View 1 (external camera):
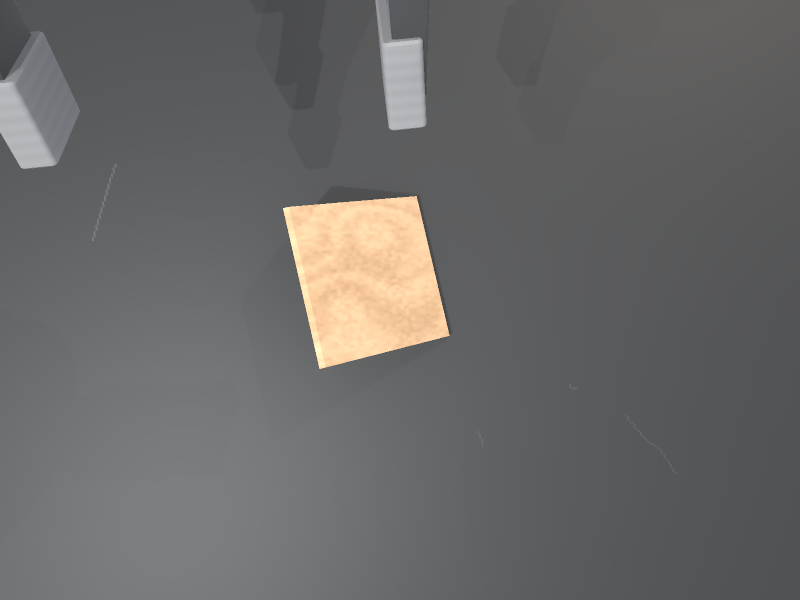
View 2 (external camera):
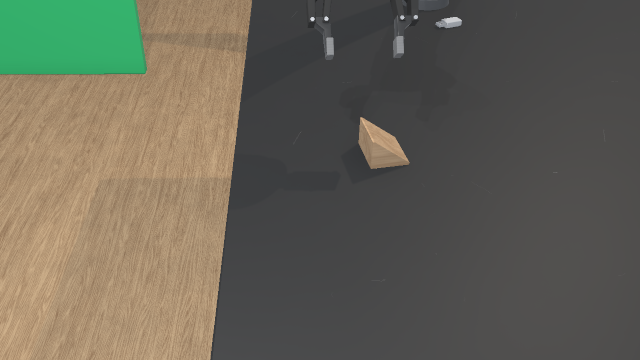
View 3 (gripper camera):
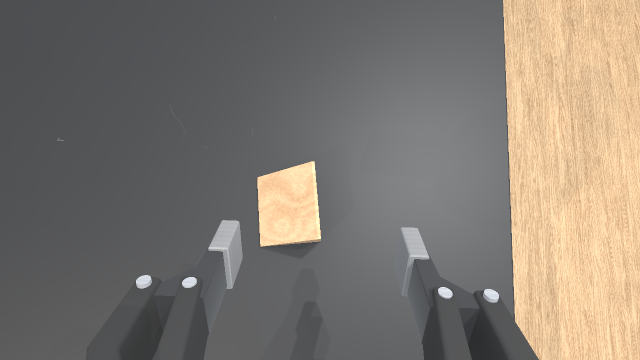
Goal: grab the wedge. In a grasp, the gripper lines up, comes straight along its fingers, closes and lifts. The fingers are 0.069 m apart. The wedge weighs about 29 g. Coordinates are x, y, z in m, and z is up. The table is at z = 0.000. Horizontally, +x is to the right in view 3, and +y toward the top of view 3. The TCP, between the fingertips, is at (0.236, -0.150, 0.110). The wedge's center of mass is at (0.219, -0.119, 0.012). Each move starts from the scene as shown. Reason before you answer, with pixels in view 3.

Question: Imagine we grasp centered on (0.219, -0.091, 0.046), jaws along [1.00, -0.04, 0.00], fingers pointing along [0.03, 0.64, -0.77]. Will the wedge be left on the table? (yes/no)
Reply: Open fingertips: (241, 156) and (345, 160)
Their height above the table: 0.046 m
Way in: clear.
Between the pads: nothing. They close 0.006 m short of it.
Answer: yes

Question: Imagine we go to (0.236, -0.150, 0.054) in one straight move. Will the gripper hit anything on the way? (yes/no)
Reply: Path of the gripper's tip: (318, 243) to (318, 247)
Height above the table: 0.110 m to 0.054 m
Nothing is in the way.
Answer: no
